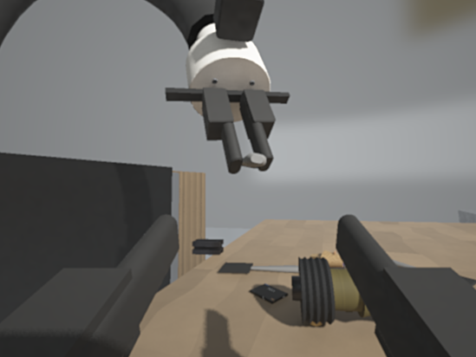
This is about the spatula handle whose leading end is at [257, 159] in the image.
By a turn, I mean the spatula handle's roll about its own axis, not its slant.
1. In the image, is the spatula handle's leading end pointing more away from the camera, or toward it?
toward
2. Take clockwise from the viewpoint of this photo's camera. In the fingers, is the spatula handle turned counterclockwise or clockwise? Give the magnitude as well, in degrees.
clockwise, 16°
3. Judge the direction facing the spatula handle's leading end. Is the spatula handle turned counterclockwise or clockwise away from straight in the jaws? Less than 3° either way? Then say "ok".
clockwise
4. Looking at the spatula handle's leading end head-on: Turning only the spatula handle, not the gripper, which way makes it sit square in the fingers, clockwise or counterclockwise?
counterclockwise
